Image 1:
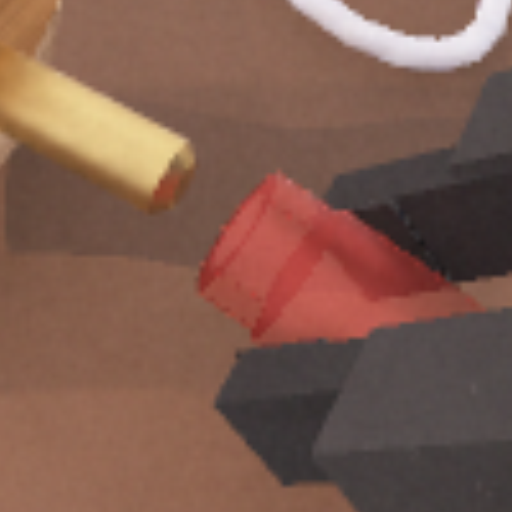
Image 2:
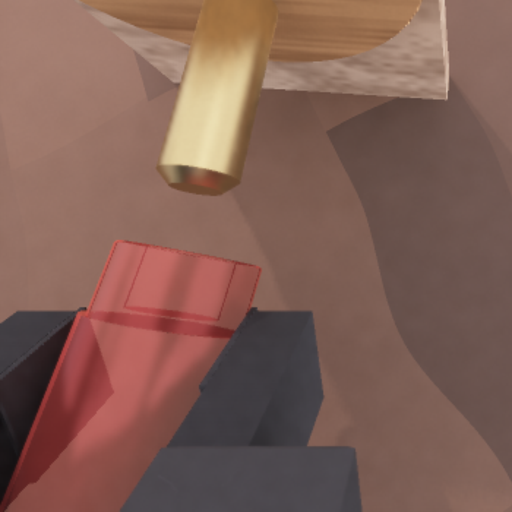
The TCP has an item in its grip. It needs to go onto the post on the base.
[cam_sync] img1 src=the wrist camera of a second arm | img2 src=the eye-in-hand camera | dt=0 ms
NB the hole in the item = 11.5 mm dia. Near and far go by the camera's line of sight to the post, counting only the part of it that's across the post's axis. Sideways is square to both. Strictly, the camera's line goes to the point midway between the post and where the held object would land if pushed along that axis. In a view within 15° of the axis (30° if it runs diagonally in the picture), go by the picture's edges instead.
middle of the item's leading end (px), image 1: [237, 232]
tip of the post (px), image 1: [183, 185]
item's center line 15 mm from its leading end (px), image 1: [334, 299]
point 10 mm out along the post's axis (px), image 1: [251, 224]
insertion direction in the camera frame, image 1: [-0.83, -0.51, 0.22]
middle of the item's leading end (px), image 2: [193, 254]
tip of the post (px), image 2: [196, 189]
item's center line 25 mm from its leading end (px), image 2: [124, 455]
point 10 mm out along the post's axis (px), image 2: [177, 262]
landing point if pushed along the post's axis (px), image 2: [207, 195]
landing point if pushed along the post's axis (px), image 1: [179, 199]
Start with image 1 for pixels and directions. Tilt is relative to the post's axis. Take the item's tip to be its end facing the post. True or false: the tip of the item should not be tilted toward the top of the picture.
True
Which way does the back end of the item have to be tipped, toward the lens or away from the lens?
Away from the lens
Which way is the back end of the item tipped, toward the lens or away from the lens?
Toward the lens
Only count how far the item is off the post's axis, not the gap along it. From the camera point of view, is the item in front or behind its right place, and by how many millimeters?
Behind, 2.5 mm
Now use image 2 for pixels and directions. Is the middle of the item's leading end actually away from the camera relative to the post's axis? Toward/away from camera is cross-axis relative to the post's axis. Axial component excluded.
yes
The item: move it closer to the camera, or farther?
Closer
